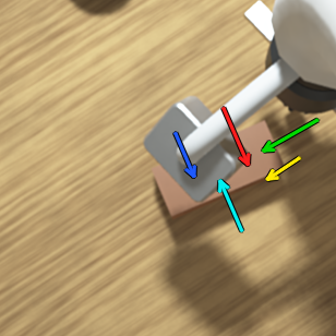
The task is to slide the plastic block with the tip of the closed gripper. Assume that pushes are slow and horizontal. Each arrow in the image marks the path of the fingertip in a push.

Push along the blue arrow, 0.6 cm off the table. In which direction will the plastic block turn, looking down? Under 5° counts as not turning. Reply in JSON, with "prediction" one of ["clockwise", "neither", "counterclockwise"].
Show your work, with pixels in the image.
The push goes from (175, 133) to (193, 176).
In the image, it goes mostly down.
The center of mass is at (217, 171).
The push's line passes left of the center of mass.
Pushing down, left of the center of mass, turns it counterclockwise.
Answer: {"prediction": "counterclockwise"}
